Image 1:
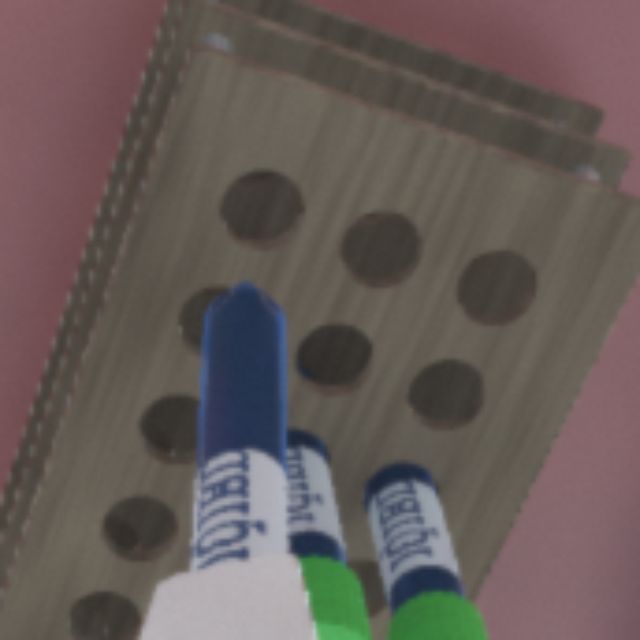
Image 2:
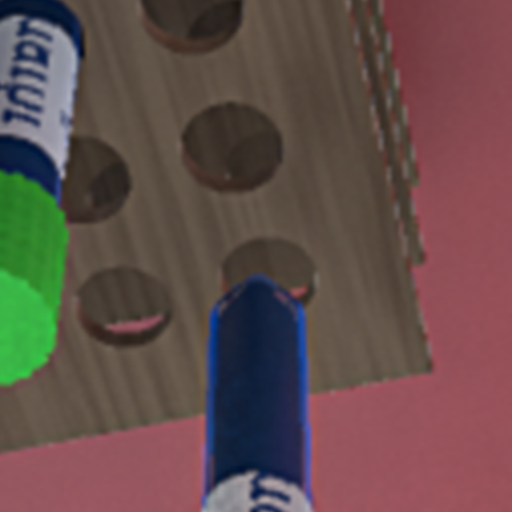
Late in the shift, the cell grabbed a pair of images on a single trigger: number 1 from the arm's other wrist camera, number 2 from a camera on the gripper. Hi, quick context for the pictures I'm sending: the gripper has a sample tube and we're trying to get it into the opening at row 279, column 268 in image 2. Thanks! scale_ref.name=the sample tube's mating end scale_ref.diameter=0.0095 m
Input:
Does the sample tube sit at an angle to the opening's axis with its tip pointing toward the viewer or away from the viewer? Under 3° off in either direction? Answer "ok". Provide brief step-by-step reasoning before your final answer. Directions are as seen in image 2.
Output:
If it were straight, the sample tube would be seen about 35° from end-on
It's seen about 28° from end-on
Its tail end leans 35 - 28 = 7° toward the viewer, so its tip points away from the viewer
Answer: away
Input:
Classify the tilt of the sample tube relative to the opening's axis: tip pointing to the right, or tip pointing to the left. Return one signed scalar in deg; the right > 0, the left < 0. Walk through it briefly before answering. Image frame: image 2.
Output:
Tip at (257, 283)
30 mm back along its center line: (257, 446)
If it were straight, that would be at (254, 476)
The difference has a component of 2.8 px to the right
At about 11.11 px/mm, that's 2.8 / 11.11 = 0.3 mm
Its tail end leans asin(0.3 / 30) = 1° that way, so its tip points to the left
Answer: -1
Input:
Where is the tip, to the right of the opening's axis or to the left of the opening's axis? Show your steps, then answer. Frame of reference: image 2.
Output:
Tip at (257, 283), opening at (268, 279)
Gap along the axis ≈ 10.1 mm
Pushed straight in, it lands at (259, 227)
Its miss has a component of 10.6 px to the left
Scale that way ≈ 9.58 px/mm
Offset = 10.6 / 9.58 = 1.1 mm
Answer: left
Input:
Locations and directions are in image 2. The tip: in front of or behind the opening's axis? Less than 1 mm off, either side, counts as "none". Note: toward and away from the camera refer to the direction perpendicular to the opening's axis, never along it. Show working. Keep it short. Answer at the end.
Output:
Image 2: tip at (257, 283), opening at (268, 279)
Image 1: tip at (245, 289), opening at (262, 210)
Let g be the gap along the axis, d the offset away from image 2's camera, and s the offset to the right in image 2
s ≈ -1.1 mm
In image 2 it looks 0.4 mm out along the axis: 0.57 g + 0.82 d = 0.4
In image 1 it looks 8.7 mm out along the axis: 0.37 g - 0.66 d - 0.65 s = 8.7
Solving: g = 10.0 mm, d = -6.5 mm
Answer: in front
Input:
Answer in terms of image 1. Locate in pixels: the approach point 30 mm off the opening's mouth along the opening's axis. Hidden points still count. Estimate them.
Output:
(280, 314)
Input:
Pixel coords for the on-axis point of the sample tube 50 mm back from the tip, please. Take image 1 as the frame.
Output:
(240, 537)
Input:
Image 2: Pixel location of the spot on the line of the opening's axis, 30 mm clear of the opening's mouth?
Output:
(266, 460)
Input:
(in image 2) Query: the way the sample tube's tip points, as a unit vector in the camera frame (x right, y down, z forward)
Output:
[0.00, -0.62, 0.78]
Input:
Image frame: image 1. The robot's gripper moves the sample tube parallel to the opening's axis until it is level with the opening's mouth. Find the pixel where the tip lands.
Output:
(240, 256)
